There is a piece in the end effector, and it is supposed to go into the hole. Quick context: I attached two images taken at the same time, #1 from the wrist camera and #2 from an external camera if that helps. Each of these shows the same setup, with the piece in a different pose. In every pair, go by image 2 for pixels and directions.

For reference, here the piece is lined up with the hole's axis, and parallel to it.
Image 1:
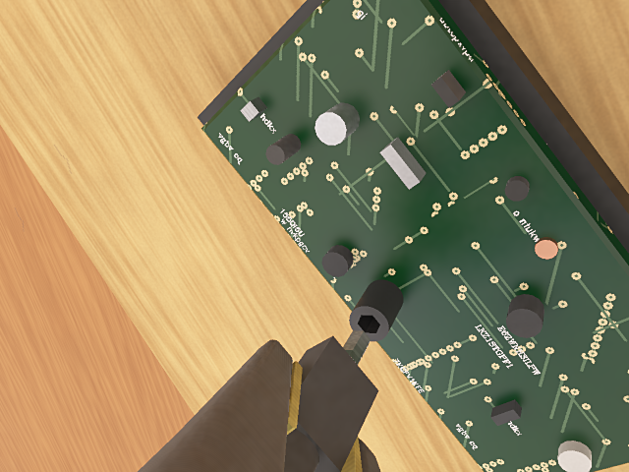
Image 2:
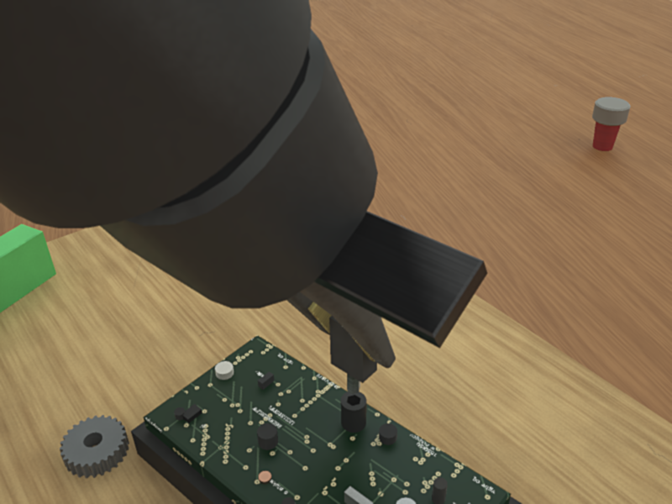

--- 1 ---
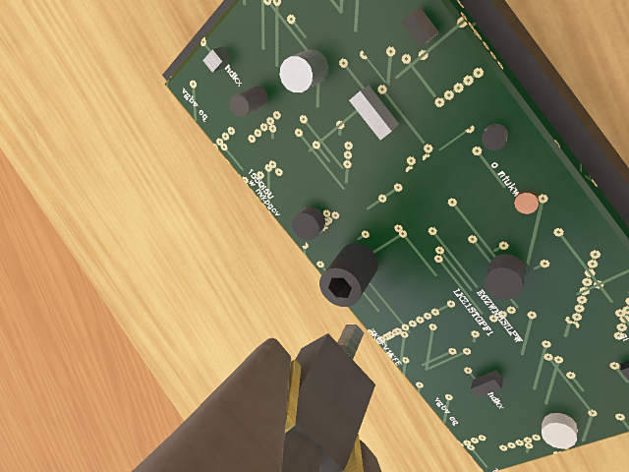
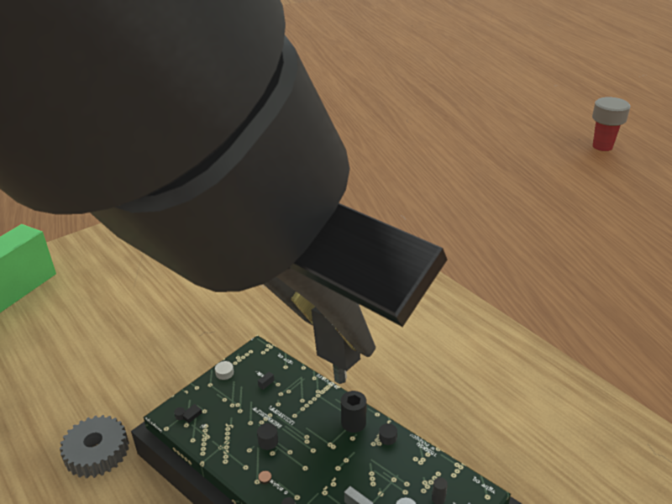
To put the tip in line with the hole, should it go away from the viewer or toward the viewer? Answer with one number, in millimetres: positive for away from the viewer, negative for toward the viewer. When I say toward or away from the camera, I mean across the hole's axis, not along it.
-9.7

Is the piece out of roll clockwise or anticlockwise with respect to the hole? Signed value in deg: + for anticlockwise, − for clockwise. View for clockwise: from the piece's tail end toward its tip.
0.0

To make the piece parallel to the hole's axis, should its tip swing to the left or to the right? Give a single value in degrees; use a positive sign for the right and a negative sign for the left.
-3.6

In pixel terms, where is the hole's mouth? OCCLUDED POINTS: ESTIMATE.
(353, 400)

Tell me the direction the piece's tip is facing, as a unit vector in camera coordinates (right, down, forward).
[0.08, 0.84, 0.53]

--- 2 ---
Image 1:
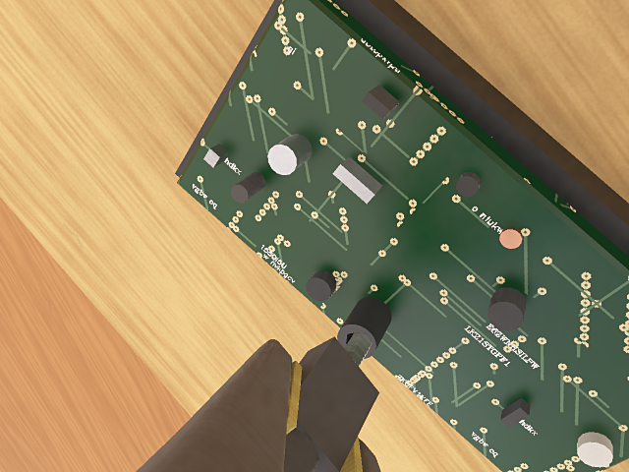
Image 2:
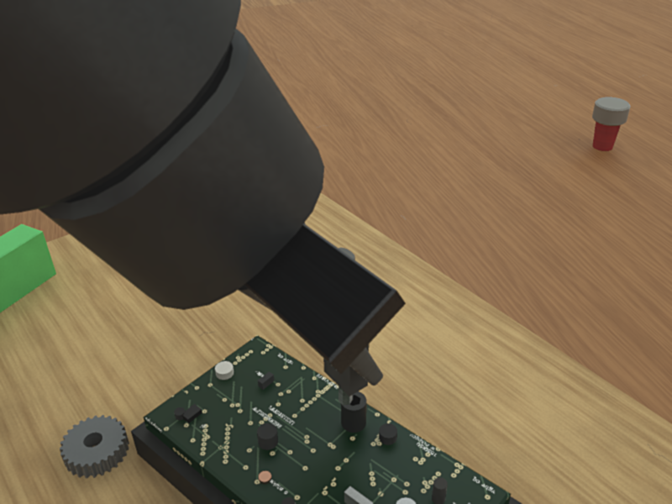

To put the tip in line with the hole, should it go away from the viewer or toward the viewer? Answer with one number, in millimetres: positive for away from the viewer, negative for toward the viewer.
+3.9

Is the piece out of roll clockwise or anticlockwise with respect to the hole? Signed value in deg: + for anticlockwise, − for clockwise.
-11.8

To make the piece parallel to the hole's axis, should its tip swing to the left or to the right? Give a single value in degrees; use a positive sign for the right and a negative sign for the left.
+0.6

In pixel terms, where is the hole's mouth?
(353, 400)

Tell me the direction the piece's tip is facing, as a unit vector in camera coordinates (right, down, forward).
[0.01, 0.81, 0.59]

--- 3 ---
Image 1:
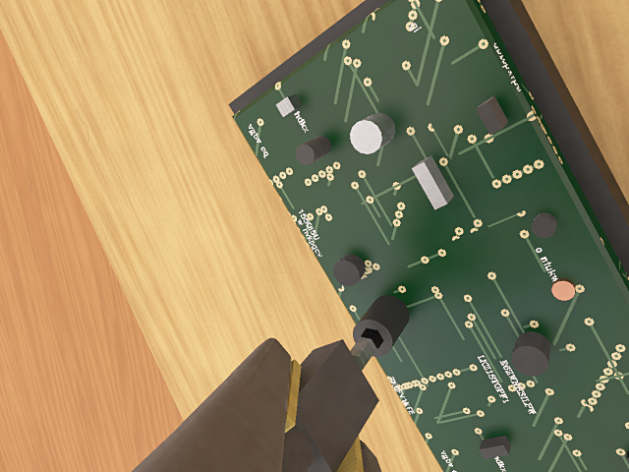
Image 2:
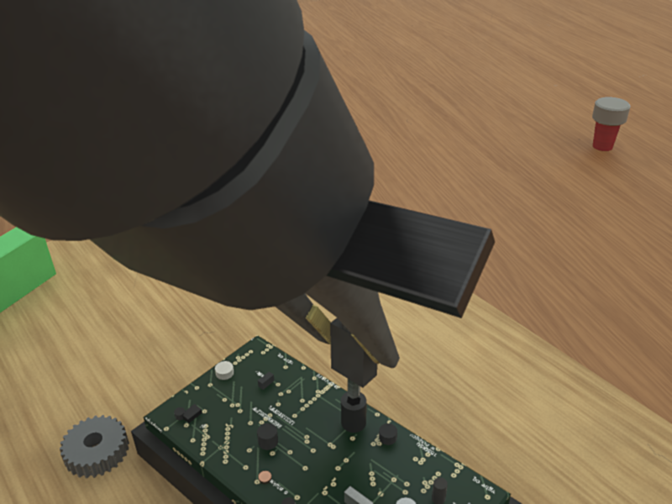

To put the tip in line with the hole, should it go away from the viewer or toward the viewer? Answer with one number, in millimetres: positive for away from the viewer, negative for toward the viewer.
0.0

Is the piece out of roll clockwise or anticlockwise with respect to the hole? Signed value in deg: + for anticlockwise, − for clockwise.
0.0

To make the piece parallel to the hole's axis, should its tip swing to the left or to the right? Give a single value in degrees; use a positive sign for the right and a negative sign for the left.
+0.4

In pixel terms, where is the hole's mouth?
(353, 400)

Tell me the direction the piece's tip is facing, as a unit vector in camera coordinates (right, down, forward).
[0.01, 0.82, 0.58]
